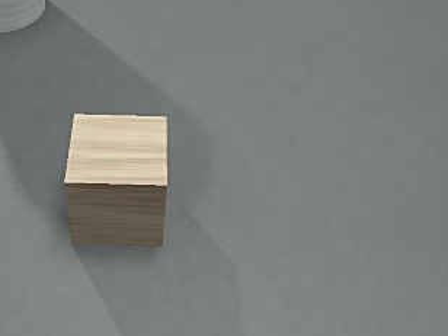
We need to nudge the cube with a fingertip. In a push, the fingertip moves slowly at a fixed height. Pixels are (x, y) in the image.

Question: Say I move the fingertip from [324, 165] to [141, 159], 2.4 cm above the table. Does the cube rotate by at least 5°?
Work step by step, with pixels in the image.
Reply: In the image, it goes mostly left.
The center of mass is at [118, 180]. Projected to the push's height, it's at [118, 159].
The push's line passes through the center of mass.
Pushing left, through the center of mass, slides it with almost no turn.
Answer: No
